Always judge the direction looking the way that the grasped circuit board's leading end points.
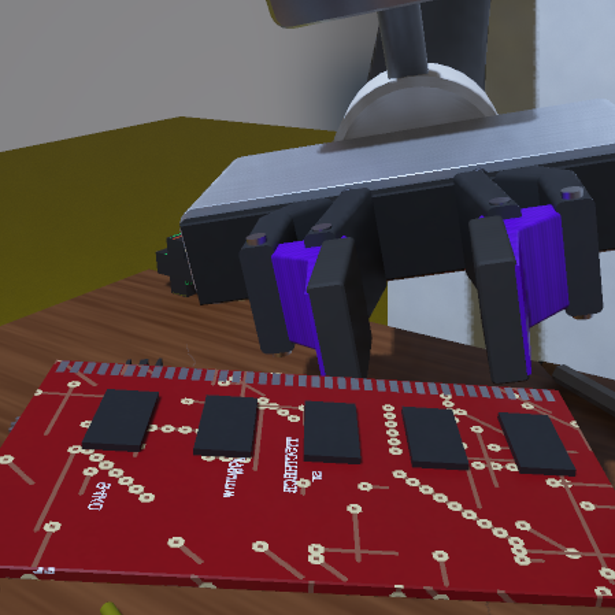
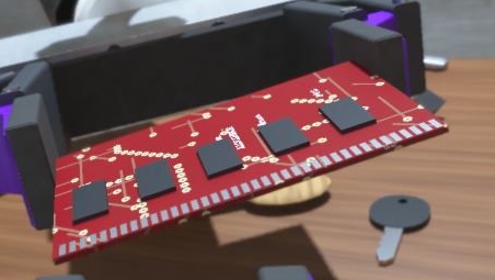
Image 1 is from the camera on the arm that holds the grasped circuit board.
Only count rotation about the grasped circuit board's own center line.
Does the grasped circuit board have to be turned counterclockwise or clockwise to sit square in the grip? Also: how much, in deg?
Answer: counterclockwise, 6 deg

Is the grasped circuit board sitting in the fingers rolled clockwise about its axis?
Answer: yes
